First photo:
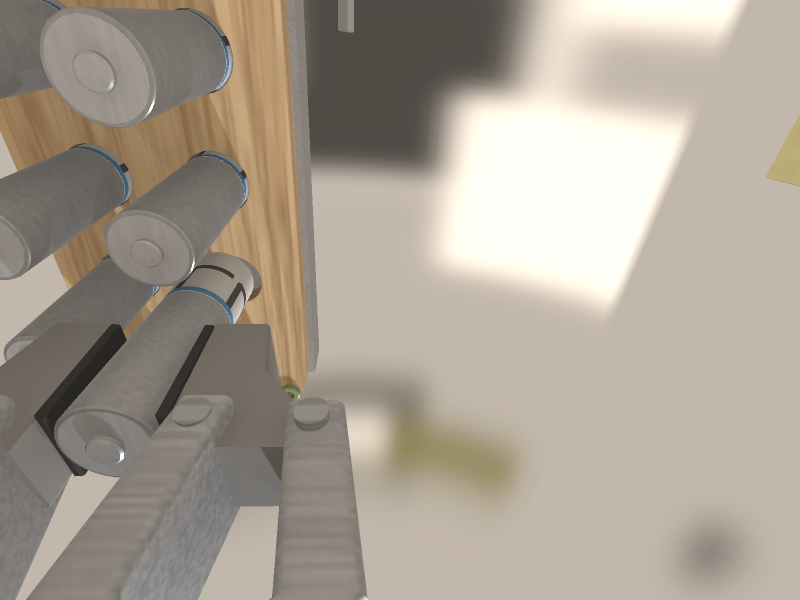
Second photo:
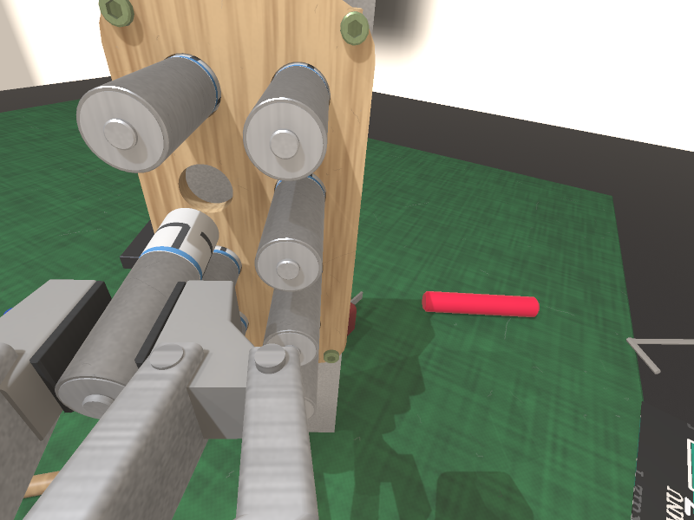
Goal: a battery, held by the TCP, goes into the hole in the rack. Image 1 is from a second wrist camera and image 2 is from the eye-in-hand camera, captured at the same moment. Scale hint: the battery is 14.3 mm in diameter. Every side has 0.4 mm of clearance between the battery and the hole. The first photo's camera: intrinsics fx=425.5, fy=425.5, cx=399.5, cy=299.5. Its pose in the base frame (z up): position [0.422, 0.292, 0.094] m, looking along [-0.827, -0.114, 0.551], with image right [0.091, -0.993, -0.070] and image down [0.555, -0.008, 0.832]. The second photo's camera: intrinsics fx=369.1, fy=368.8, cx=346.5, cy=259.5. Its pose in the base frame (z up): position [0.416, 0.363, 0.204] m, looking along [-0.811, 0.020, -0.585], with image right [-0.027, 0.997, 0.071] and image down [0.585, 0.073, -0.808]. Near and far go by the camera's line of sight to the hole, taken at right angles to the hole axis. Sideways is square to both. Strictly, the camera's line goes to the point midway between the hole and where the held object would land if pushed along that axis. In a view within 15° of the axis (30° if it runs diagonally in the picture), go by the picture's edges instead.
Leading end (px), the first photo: (223, 278)
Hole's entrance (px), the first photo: (233, 280)
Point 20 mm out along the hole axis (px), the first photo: (208, 324)
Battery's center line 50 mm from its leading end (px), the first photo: (108, 446)
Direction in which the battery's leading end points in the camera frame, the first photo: [-0.04, -0.51, 0.86]
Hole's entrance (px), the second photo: (206, 189)
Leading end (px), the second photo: (192, 229)
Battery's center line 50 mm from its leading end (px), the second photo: (102, 401)
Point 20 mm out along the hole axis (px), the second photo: (182, 225)
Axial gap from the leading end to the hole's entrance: 10.7 mm
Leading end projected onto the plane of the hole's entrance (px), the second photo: (203, 210)
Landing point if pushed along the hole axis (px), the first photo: (236, 257)
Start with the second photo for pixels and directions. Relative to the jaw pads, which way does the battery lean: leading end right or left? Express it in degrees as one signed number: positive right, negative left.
0
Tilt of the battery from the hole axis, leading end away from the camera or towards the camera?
Towards
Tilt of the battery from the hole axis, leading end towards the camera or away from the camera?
Towards
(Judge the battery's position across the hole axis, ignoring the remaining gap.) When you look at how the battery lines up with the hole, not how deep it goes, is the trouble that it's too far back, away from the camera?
Yes
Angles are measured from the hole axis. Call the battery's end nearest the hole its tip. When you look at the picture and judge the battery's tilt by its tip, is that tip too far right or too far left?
The tip is too far left.
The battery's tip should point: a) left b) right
b
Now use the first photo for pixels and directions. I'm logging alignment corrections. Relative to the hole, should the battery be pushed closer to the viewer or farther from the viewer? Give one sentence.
It should be pushed farther from the viewer.
